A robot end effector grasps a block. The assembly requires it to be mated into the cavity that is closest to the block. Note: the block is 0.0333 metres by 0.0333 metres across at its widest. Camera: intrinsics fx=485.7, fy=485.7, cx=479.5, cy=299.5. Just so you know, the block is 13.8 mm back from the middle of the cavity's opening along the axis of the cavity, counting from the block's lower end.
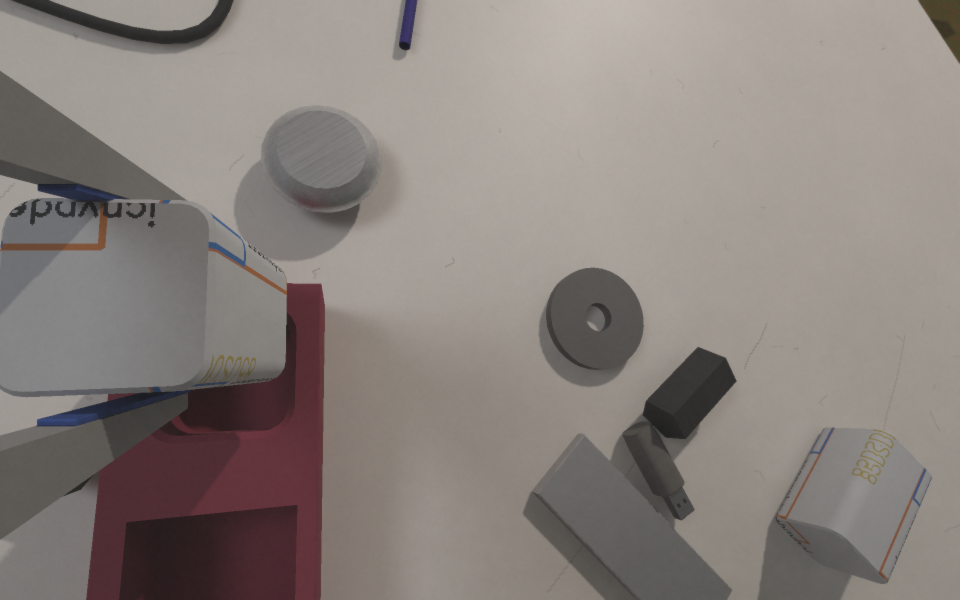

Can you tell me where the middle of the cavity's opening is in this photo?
(223, 370)

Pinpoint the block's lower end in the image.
(224, 322)

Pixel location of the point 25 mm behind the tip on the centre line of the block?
(184, 312)

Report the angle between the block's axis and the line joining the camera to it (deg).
20

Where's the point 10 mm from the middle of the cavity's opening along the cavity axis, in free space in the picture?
(215, 368)

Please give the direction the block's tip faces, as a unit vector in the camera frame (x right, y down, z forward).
[-0.15, 0.14, 0.98]

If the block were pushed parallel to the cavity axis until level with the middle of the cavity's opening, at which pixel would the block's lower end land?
(234, 330)

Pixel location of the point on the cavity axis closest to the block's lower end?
(212, 366)

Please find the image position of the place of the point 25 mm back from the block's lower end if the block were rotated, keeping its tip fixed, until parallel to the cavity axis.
(199, 303)

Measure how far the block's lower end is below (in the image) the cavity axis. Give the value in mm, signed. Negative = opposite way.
-12.2

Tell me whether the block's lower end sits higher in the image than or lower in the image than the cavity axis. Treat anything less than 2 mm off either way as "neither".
Higher

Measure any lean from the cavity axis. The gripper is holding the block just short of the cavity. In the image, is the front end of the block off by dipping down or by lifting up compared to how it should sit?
up

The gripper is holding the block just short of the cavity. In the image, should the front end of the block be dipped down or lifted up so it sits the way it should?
down

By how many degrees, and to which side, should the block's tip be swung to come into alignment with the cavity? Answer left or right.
7 degrees, left

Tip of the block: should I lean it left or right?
Left.
